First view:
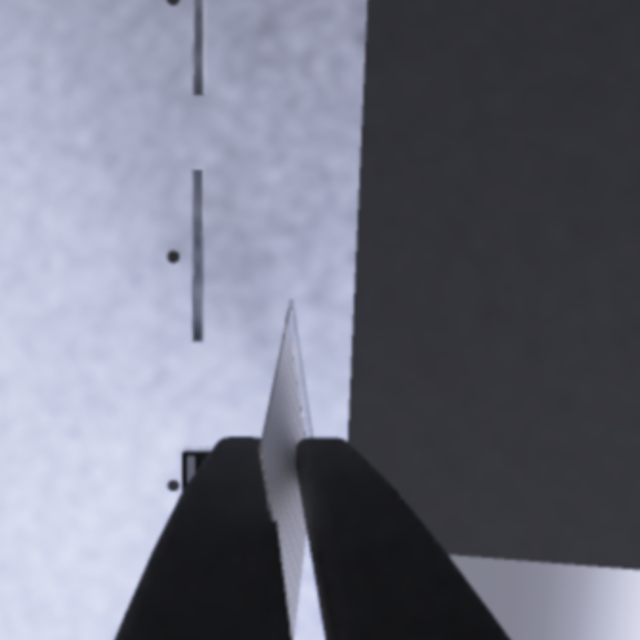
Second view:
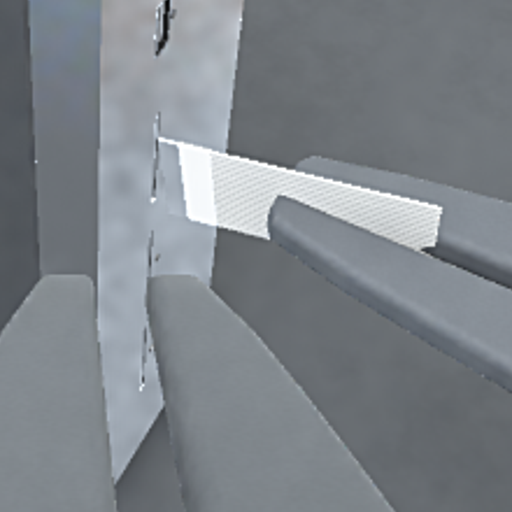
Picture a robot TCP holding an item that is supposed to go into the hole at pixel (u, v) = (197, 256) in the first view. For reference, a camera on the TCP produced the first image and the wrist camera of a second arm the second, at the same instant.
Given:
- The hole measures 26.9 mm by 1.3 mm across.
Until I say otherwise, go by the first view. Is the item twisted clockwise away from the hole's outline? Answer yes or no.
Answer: No
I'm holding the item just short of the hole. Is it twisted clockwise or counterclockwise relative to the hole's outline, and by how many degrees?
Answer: Counterclockwise, 10 degrees.
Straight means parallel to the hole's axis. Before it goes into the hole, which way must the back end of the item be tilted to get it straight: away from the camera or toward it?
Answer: The back end must be tilted 3° toward the camera.
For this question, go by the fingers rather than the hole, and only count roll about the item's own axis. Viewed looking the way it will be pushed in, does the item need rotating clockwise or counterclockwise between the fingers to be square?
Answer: clockwise
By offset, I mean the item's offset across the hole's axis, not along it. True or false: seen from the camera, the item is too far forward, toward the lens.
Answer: False
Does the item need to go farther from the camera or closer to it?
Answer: Closer to the camera, by 18.5 mm.
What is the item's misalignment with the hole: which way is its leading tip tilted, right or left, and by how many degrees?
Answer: Right, 8 degrees
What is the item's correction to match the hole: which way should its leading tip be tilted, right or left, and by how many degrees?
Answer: Left, 8 degrees
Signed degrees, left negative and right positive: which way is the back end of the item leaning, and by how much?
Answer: -8°
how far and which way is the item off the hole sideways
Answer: 14.0 mm right
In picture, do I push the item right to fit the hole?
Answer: No
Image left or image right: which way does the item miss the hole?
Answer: Image right
